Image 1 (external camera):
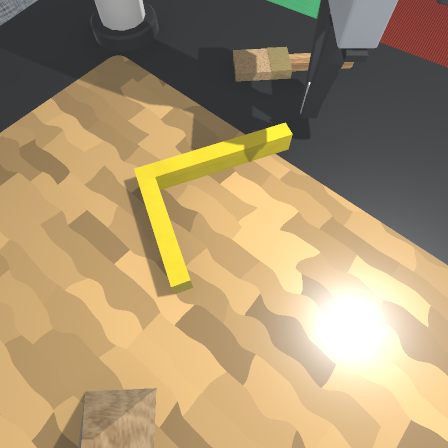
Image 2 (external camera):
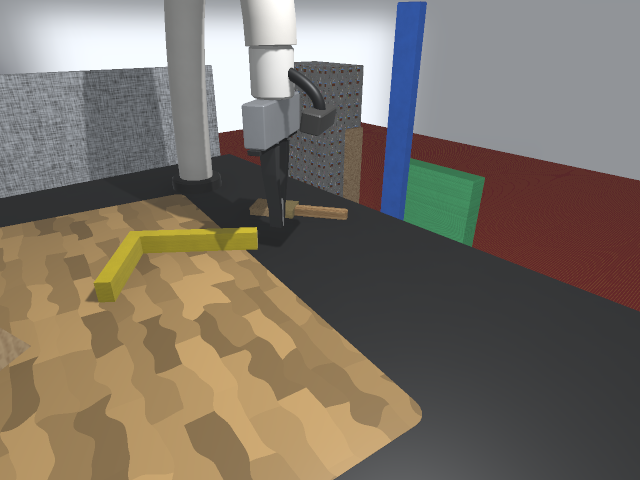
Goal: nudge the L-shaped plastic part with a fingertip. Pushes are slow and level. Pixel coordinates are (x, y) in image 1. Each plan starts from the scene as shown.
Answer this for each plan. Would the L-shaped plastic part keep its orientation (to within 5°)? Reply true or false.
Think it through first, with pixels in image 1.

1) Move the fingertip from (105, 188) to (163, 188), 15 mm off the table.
Center of mass: (196, 186)
Looking along the push, its line passes 3 mm right of the center of mass.
That leaves almost no lever to turn it.
Answer: true

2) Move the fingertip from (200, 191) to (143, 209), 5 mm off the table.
Center of mass: (196, 186)
Looking along the push, its line passes 2 mm left of the center of mass.
That leaves almost no lever to turn it.
Answer: true
